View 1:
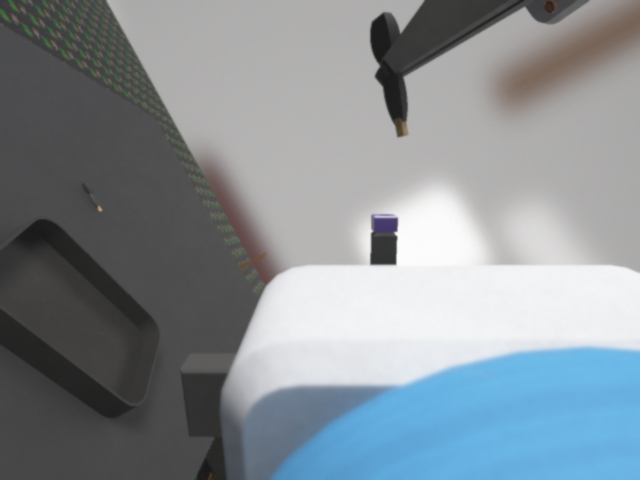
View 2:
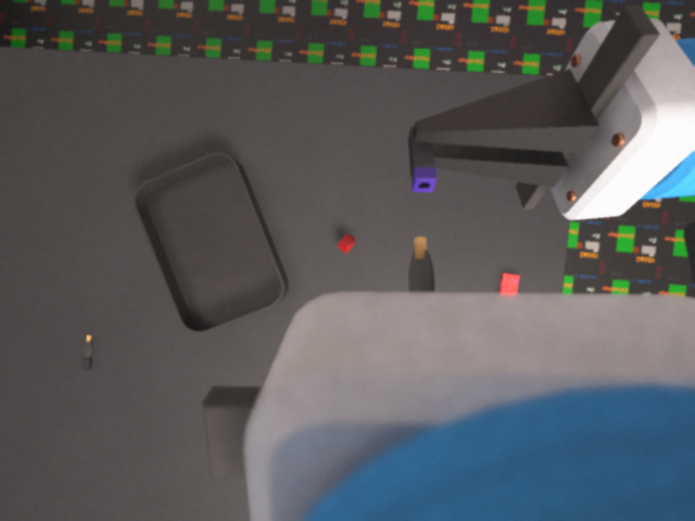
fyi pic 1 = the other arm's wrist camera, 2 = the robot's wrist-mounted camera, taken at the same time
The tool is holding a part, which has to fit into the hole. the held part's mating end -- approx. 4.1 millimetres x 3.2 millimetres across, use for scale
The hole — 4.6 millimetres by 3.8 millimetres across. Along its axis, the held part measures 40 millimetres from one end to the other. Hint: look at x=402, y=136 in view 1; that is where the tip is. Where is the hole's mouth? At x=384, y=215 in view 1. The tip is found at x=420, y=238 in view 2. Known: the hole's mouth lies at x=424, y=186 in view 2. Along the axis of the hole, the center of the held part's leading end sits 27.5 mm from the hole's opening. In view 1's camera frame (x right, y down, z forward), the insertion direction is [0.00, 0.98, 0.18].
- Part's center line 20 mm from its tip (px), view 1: x=392, y=77
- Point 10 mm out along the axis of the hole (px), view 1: x=385, y=186
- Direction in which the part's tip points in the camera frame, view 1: [0.22, 0.96, 0.16]
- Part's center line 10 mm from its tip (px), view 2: x=421, y=266
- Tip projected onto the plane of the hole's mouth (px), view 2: x=414, y=175
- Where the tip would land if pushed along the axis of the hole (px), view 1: x=400, y=213

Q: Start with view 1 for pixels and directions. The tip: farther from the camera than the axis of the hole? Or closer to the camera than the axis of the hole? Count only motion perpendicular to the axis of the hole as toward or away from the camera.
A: Farther

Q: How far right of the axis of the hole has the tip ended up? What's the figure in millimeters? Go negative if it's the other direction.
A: 5.5

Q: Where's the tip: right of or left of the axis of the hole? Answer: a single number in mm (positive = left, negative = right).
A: -5.5

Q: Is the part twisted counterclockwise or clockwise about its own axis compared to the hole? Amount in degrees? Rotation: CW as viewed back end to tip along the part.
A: 32° counterclockwise

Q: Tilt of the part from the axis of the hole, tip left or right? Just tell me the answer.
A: Right

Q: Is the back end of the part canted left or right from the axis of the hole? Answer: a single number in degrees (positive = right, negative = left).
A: -13
